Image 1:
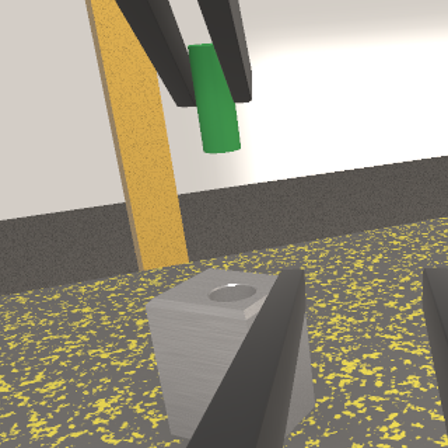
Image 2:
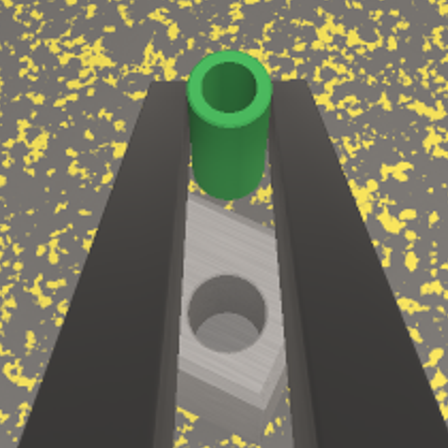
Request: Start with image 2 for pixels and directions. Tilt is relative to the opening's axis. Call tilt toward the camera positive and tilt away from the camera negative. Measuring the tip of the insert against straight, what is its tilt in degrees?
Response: -2°
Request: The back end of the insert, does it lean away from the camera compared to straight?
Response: No
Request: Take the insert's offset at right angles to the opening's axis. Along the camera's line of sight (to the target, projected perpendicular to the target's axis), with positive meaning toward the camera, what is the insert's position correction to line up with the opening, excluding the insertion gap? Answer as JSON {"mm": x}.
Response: {"mm": 12.2}
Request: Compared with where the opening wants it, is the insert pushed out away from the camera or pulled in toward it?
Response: Pushed out
